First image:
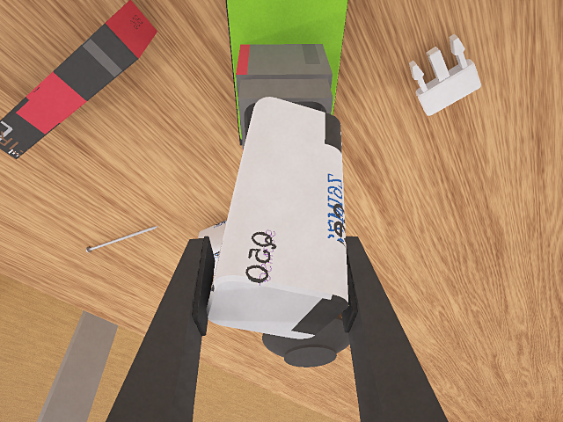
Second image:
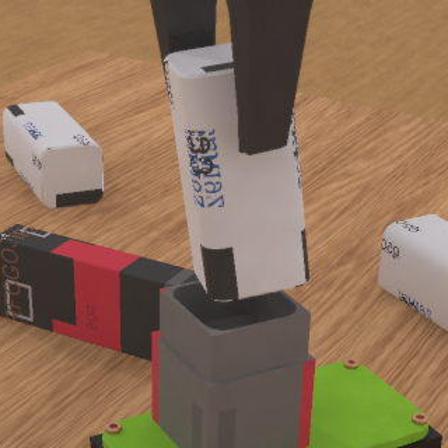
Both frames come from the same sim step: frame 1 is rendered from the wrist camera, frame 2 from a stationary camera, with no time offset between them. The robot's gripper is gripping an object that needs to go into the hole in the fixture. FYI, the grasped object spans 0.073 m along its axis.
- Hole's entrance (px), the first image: [285, 138]
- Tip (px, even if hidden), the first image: [289, 139]
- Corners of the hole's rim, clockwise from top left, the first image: [242, 102], [328, 101], [320, 169], [248, 170]
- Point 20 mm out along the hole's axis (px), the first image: [287, 167]
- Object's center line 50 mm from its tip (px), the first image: [278, 242]
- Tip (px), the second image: [251, 276]
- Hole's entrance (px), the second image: [234, 300]
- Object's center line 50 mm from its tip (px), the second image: [233, 130]
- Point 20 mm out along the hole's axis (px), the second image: [236, 246]
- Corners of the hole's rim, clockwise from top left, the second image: [165, 289], [252, 270], [304, 311], [214, 333]
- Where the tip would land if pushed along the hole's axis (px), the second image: [250, 299]
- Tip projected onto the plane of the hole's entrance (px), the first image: [288, 127]

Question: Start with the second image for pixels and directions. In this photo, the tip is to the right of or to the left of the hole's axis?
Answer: Right

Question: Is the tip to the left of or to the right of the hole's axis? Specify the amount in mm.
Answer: Right, 5.4 mm

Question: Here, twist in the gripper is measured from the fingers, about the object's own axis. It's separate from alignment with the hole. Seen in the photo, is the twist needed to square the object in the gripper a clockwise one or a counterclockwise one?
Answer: It's a counterclockwise twist.

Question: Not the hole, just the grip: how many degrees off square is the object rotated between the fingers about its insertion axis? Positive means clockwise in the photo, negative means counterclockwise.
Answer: 15°

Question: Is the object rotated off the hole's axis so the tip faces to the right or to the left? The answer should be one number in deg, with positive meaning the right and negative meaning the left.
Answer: 9

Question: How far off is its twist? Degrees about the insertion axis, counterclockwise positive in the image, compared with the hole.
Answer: -15

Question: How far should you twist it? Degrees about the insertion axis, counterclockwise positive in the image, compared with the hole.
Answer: +15

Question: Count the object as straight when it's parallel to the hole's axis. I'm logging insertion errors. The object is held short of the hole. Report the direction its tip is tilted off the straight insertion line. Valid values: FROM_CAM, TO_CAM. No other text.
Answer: TO_CAM

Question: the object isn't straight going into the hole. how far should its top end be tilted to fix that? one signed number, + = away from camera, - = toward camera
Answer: -3°

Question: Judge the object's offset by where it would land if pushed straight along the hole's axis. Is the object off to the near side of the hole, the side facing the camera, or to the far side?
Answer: far

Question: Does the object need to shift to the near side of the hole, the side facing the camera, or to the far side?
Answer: near
